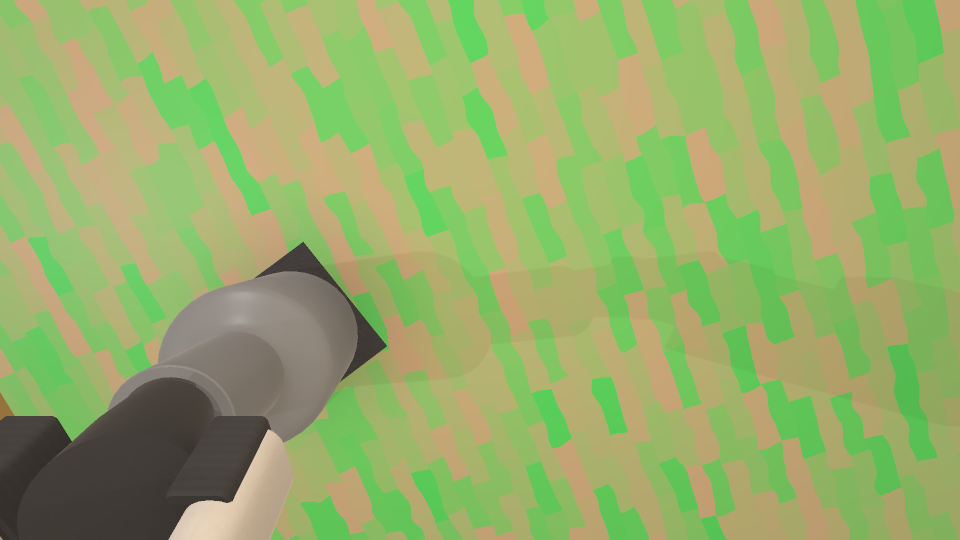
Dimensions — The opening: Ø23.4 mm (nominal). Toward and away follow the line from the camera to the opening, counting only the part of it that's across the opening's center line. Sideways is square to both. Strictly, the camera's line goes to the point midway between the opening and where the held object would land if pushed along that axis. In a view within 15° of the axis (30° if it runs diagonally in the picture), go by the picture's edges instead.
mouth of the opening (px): (171, 425)
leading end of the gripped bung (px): (166, 422)
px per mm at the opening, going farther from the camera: 4.4
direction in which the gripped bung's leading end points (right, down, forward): [-0.40, -0.08, 0.91]
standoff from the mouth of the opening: 4.1 mm
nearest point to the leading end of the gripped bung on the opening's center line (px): (161, 433)
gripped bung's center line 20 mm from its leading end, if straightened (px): (105, 466)

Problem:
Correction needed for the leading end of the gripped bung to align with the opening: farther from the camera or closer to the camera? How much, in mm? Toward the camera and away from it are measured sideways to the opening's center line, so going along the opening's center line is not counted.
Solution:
2.6 mm farther

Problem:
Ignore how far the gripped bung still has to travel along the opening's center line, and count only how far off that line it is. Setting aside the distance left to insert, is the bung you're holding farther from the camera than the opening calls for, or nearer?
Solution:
Nearer

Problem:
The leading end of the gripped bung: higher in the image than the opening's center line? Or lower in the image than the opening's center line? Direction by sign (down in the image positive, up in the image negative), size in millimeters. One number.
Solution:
-1.3

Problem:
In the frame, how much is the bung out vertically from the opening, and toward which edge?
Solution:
1.3 mm, toward the top edge

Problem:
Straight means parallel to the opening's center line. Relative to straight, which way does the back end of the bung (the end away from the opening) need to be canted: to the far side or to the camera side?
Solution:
Far side

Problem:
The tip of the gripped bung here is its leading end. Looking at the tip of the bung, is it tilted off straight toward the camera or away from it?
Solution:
Away
